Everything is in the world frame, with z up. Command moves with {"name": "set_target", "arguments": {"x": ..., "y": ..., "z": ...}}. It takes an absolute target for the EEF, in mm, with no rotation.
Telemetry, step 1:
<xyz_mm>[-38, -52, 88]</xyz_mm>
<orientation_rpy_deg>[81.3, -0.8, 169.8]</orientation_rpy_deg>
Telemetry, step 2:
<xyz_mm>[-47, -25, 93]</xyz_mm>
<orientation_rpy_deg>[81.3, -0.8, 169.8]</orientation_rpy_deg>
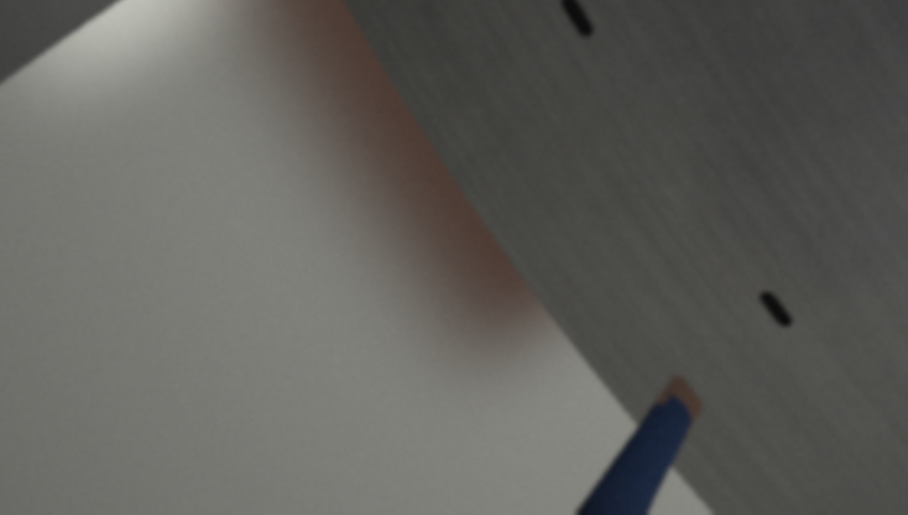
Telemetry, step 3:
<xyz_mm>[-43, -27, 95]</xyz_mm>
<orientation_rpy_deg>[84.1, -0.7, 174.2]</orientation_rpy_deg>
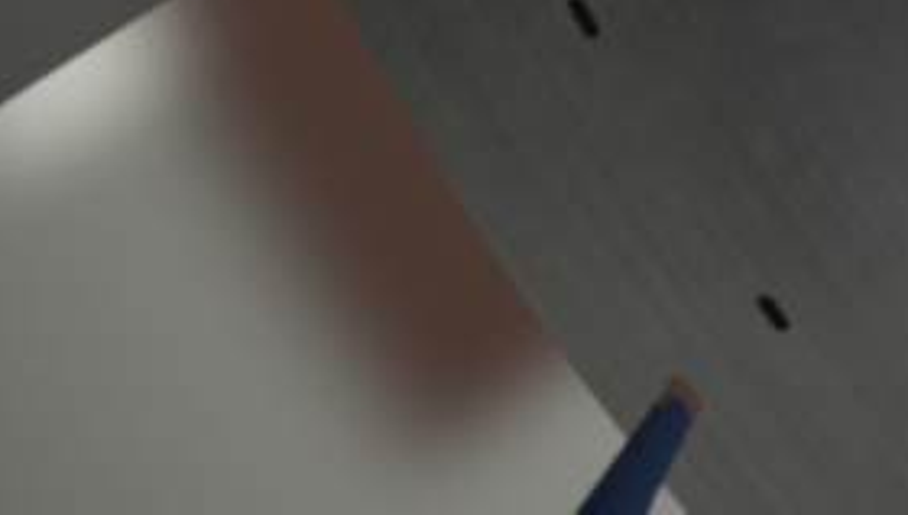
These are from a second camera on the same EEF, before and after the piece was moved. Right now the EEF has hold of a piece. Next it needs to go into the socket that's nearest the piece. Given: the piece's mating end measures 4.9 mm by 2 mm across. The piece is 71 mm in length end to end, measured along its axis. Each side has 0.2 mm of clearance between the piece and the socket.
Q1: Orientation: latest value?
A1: [84.1, -0.7, 174.2]
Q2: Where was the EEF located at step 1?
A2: [-38, -52, 88]
